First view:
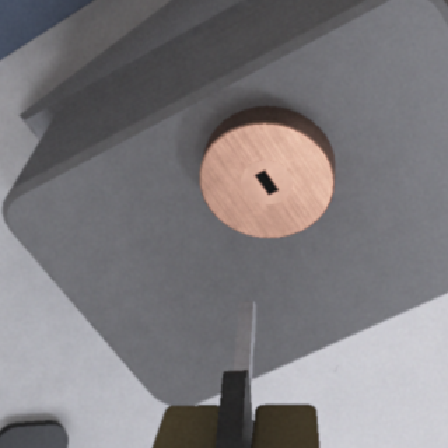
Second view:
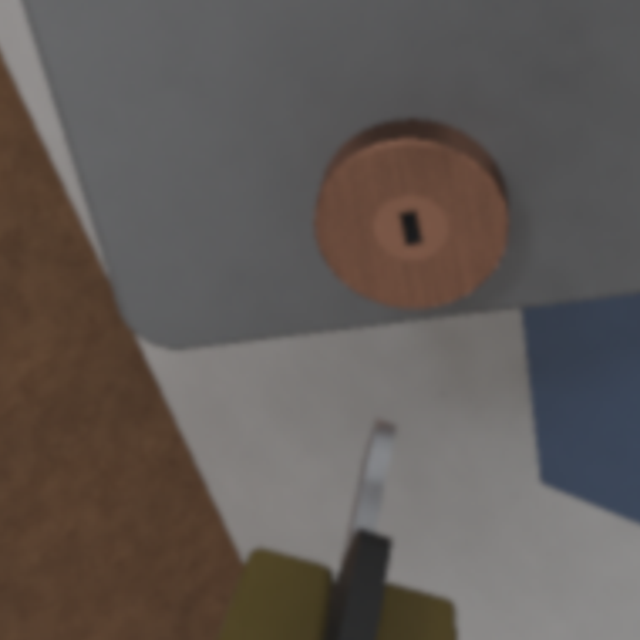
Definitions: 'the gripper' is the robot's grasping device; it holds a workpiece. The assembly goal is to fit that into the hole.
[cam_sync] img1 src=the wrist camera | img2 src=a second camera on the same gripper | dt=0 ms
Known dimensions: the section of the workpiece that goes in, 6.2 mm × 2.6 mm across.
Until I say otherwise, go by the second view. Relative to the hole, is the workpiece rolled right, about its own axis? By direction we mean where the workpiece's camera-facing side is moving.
yes
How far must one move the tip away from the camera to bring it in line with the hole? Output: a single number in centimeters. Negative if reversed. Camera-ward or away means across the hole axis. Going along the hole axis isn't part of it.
-0.2
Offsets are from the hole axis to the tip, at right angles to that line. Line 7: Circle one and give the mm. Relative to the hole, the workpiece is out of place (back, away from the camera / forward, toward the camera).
Back, away from the camera, 2 mm
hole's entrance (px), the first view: x=266, y=182
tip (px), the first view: x=248, y=305
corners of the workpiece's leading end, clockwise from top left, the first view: x=240, y=302, x=254, y=301, x=255, y=309, x=241, y=310
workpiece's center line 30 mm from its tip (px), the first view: x=239, y=423
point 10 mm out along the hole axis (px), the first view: x=263, y=206
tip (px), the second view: x=383, y=426
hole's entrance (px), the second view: x=411, y=228
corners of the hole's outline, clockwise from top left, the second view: x=398, y=212, x=416, y=209, x=423, y=243, x=405, y=246
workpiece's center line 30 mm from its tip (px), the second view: x=348, y=600
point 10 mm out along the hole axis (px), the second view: x=407, y=260
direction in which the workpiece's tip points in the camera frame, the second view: [0.07, -0.43, 0.90]
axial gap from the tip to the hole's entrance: 4.8 cm
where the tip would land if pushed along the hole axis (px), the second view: x=404, y=239
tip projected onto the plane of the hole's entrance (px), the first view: x=267, y=173
